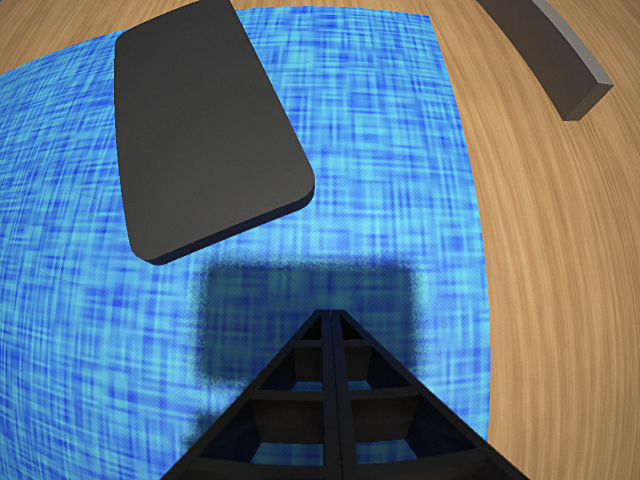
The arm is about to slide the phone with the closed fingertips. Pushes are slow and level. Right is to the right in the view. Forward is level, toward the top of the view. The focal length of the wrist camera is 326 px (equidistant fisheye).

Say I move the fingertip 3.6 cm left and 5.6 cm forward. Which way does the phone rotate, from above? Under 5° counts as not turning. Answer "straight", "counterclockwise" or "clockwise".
straight

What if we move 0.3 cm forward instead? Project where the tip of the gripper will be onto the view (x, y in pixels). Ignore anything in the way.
[329, 310]
